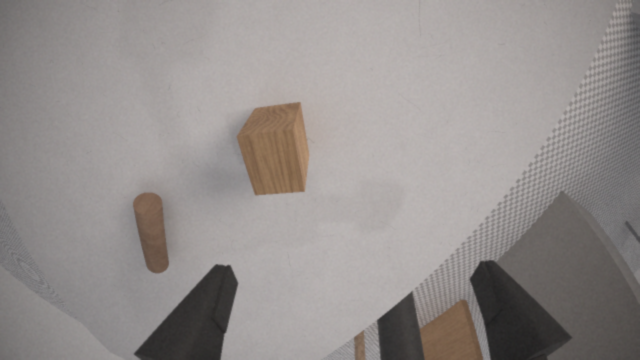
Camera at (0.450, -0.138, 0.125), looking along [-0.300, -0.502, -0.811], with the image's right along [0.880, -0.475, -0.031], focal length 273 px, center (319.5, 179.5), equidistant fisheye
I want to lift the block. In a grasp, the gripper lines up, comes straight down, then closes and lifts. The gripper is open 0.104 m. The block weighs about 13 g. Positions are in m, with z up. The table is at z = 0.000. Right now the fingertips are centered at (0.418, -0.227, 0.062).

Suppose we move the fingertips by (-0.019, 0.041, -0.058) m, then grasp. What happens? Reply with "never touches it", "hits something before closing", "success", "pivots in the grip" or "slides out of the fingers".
success
